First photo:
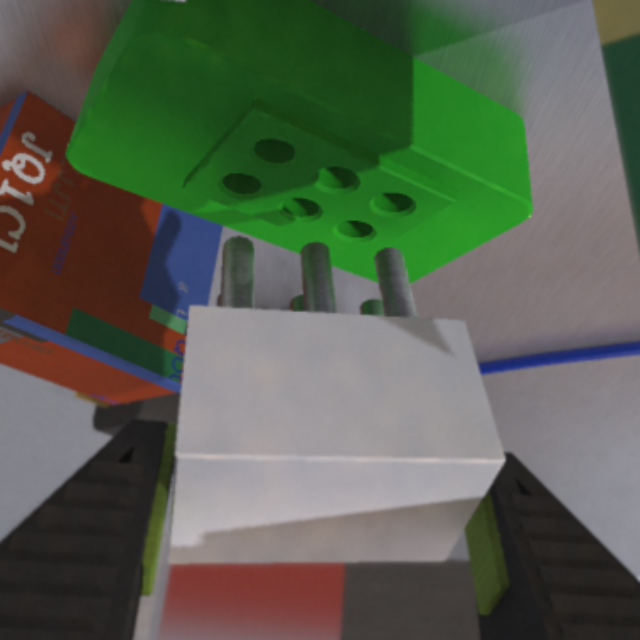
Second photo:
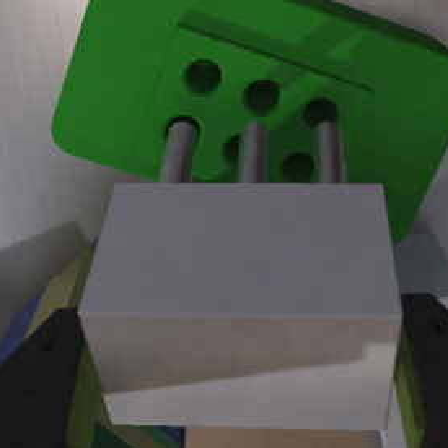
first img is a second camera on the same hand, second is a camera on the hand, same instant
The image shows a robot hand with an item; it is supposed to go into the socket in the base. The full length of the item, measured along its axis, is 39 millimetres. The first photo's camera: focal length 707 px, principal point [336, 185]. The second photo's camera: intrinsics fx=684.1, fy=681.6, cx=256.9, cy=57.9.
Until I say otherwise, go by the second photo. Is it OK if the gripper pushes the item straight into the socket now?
Not yet. Swing the item's tail end 7 deg to the right and 18 deg toward the viewer, pivoting on its leading end. Turn it 22 deg clockwise, as seen from its tail end. Then push it straight in.
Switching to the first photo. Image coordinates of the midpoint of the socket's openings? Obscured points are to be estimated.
[317, 196]
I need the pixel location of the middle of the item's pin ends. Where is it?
[309, 279]
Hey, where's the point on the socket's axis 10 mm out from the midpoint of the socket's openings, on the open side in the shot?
[312, 245]
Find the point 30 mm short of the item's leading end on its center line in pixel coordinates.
[322, 447]
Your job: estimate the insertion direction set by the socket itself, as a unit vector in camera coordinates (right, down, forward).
[0.07, -0.83, 0.56]
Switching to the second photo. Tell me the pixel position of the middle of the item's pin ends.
[256, 159]
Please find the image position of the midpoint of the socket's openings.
[252, 124]
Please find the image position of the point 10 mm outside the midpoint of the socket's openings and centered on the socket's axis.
[254, 144]
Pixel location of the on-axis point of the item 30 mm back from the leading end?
[247, 312]
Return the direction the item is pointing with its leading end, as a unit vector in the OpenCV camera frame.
[0.04, -0.57, 0.82]
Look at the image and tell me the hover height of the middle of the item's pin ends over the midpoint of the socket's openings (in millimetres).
16.2 mm
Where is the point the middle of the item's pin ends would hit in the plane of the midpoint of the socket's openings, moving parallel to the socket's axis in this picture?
[252, 124]
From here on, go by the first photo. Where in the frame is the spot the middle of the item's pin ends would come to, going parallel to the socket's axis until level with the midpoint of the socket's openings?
[317, 196]
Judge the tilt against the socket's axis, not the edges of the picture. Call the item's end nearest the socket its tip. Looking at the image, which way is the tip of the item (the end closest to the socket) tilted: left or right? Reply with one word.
left
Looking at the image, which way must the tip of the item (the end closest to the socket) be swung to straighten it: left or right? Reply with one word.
right
